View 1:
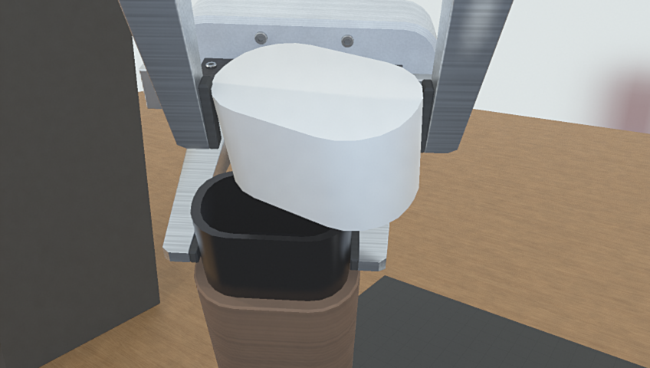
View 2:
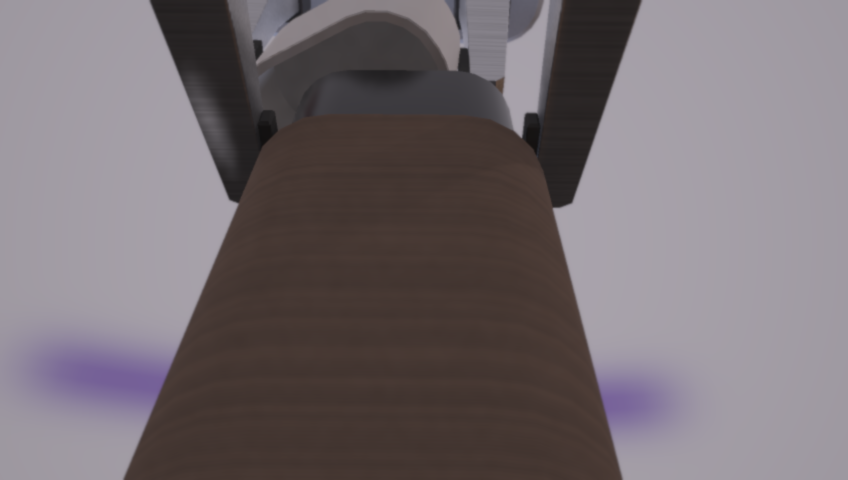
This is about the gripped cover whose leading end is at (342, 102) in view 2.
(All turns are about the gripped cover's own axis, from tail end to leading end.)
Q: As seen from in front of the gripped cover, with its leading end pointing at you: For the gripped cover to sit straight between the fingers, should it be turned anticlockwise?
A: No

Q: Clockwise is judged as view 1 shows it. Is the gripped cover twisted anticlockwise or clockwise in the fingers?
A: Clockwise

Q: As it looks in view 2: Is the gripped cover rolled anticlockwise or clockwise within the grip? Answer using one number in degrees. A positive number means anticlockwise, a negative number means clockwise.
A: 30

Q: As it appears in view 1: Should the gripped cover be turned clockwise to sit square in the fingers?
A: No
